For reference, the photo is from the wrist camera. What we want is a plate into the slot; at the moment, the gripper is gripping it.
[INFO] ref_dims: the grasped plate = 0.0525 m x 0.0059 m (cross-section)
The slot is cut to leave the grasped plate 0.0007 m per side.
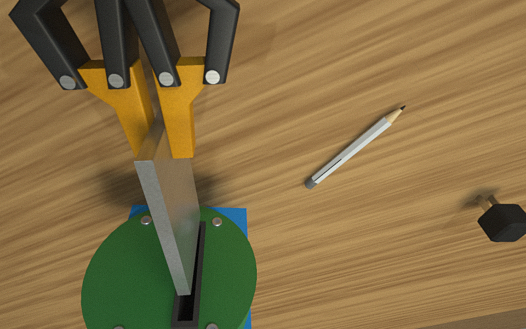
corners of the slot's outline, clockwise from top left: (189, 224), (201, 225), (192, 320), (177, 321)

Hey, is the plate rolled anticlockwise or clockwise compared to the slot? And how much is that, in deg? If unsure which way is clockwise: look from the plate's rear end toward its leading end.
0 deg

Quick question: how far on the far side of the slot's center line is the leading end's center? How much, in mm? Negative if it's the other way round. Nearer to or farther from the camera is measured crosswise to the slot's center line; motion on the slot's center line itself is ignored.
7

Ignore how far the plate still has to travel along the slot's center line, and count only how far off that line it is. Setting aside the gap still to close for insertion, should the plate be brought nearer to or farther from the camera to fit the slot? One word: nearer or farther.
nearer
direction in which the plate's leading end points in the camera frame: [0.01, 0.81, 0.59]
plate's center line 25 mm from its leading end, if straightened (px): (189, 223)

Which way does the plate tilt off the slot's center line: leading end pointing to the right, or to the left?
right

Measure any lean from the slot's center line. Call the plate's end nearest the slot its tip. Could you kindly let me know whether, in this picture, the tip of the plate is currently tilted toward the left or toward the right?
The tip is tilted toward the right.
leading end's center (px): (190, 249)
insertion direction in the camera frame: [-0.14, 0.71, 0.69]

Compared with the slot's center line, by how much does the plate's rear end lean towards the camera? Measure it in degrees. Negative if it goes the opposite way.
-10

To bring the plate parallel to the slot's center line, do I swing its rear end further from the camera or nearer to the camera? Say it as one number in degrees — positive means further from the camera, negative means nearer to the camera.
-10
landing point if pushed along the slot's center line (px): (191, 254)
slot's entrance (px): (190, 267)
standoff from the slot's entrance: 6 mm

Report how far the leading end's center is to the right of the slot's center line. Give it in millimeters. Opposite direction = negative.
0

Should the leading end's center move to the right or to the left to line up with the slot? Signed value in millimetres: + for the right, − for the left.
0
